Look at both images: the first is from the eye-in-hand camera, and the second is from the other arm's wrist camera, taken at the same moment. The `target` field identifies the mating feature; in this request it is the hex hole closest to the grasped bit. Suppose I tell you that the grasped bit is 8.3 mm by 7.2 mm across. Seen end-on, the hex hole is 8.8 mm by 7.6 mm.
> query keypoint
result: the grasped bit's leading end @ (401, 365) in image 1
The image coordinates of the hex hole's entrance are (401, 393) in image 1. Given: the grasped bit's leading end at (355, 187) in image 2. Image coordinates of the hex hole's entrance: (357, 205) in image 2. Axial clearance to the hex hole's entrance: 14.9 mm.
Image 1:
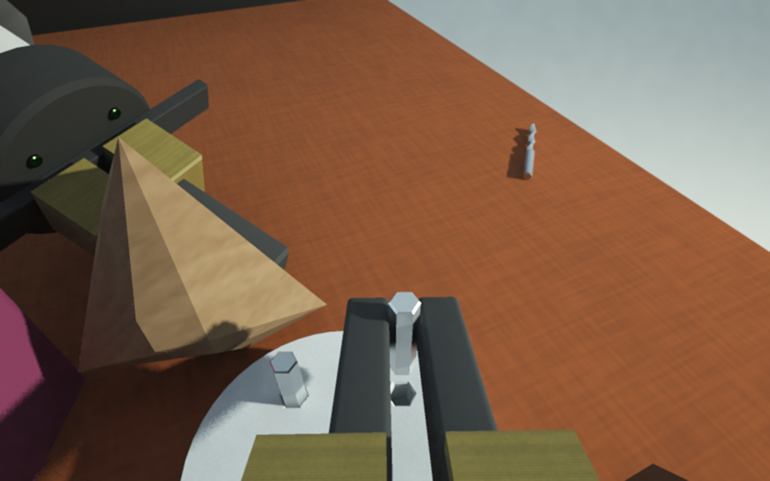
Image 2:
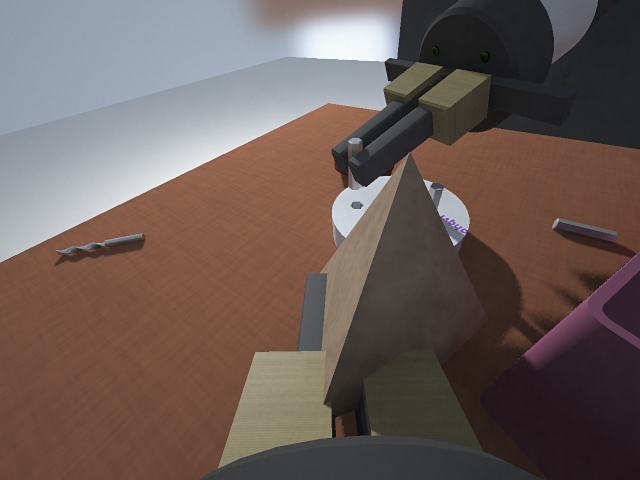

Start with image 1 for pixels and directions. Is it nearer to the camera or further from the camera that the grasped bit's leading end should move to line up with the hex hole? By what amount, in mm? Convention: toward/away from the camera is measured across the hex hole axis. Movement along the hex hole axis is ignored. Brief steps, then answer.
Image 1: tip at (401, 365), hex hole at (401, 393)
Image 2: tip at (355, 187), hex hole at (357, 205)
Let g be the gap along the axis, d the offset away from image 1's camera, and s the offset to the right in image 1
s ≈ -0.2 mm
In image 1 it looks 8.2 mm out along the axis: 0.45 g + 0.89 d = 8.2
In image 2 it looks 11.5 mm out along the axis: 0.81 g - 0.3 d + 0.51 s = 11.5
Solving: g = 14.9 mm, d = 1.7 mm
Final answer: 1.7 mm nearer
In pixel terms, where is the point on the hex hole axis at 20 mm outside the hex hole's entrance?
(402, 361)
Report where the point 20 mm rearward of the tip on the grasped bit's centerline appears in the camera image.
(403, 326)
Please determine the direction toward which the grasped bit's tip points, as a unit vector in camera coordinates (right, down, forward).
[0.00, 0.71, 0.70]
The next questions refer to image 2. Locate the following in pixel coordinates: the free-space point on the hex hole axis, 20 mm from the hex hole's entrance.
(357, 179)
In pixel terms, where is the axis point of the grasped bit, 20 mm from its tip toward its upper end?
(355, 158)
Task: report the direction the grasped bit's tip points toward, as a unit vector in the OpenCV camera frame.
[0.07, 0.71, 0.70]
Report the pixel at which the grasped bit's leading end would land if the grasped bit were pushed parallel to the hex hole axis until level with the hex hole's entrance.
(355, 206)
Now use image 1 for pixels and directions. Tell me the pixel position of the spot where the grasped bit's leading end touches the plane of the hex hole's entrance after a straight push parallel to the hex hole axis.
(400, 389)
